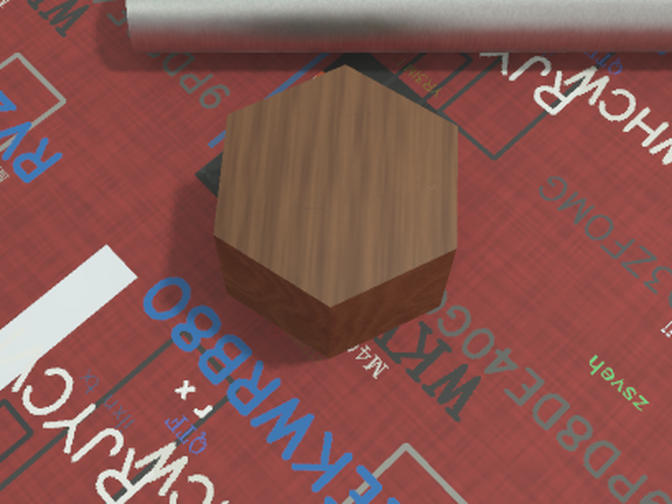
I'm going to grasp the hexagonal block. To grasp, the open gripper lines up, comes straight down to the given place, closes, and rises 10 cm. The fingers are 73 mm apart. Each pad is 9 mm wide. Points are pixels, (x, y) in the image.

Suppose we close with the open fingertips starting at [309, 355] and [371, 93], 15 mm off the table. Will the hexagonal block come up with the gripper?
Yes.
